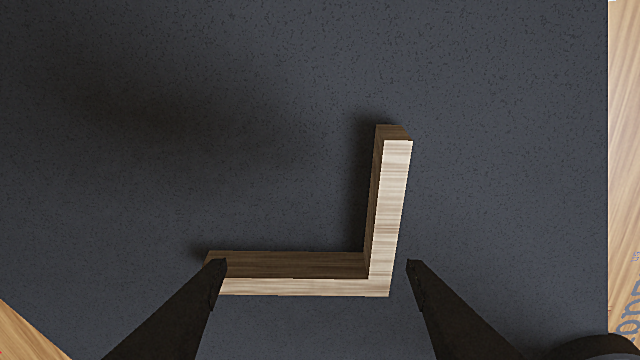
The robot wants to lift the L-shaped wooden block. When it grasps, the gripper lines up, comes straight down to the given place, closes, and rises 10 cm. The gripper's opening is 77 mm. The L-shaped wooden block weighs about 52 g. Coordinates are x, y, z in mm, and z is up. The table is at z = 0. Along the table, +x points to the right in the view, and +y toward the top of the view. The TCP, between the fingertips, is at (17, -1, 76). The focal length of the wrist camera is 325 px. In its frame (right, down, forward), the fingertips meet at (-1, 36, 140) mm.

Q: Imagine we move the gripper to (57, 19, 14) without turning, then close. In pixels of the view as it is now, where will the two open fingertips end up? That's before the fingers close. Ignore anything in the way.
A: (320, 161) and (455, 162)

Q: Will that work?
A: Yes

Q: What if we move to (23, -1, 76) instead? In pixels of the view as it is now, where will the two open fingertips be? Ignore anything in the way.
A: (241, 263) and (420, 264)

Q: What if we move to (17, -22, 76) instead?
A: (232, 297) and (400, 298)

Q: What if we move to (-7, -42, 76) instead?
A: (190, 327) and (348, 328)

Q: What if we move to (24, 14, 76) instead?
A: (241, 233) and (429, 235)
